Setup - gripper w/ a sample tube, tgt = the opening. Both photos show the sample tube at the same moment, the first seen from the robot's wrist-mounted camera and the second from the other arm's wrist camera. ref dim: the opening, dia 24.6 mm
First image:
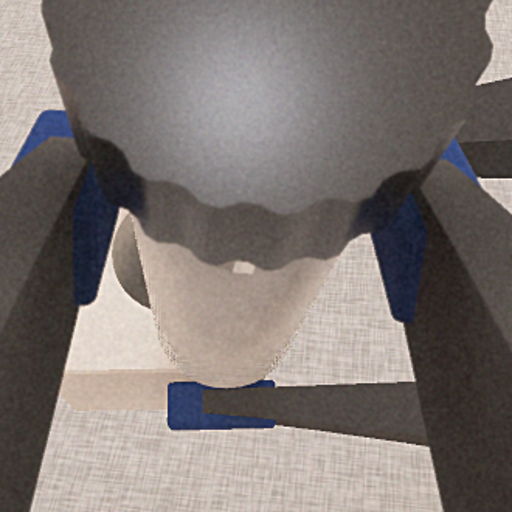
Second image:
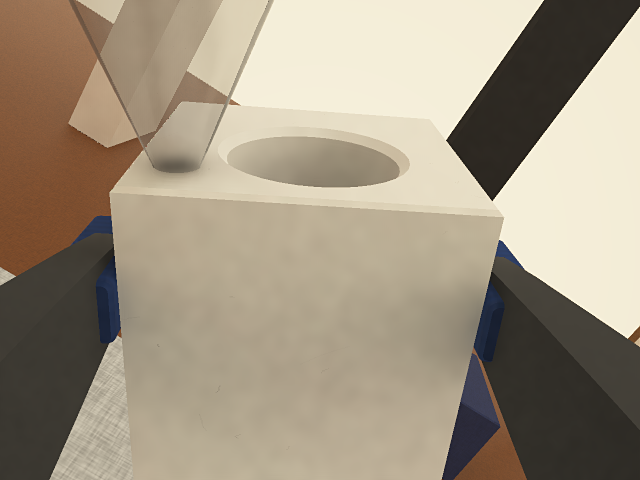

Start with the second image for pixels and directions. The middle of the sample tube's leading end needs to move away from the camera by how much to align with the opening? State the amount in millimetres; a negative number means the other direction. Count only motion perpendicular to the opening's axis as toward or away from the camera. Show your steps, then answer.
The second image: tip at (176, 164), opening at (314, 152)
The first image: tip at (222, 339), opening at (174, 250)
Let g be the gap along the axis, d the offset away from the second image's camera, and s the offset to the right in the second image
s ≈ -18.2 mm
In the second image it looks -2.9 mm out along the axis: 0.95 g + 0.3 d + 0.03 s = -2.9
In the first image it looks 7.7 mm across the axis (right is positive): -1.0 d + 0.02 s = 7.7
Solving: g = 0.1 mm, d = -8.1 mm
Answer: 8.1
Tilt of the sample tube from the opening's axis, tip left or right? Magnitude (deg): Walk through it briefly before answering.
Tip at (176, 164)
10 mm back along its center line: (174, 84)
If it were straight, that would be at (174, 84)
The difference has a component of 0.0 px left
At about 8.65 px/mm, that's 0.0 / 8.65 = 0.0 mm
Its rear end leans asin(0.0 / 10) = 0° that way
Answer: 0 deg
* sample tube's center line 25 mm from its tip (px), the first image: (226, 311)
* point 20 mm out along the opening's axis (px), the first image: (171, 219)
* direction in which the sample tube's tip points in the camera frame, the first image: [-0.05, 0.37, 0.93]
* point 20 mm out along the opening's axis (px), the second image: (326, 0)
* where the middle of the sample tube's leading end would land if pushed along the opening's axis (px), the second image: (176, 166)
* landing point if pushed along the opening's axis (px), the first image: (222, 339)
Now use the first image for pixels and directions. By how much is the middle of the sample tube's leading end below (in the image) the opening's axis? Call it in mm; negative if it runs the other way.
17.4
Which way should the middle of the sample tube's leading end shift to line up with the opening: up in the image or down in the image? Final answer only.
up
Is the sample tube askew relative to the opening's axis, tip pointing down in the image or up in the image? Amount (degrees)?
0 deg
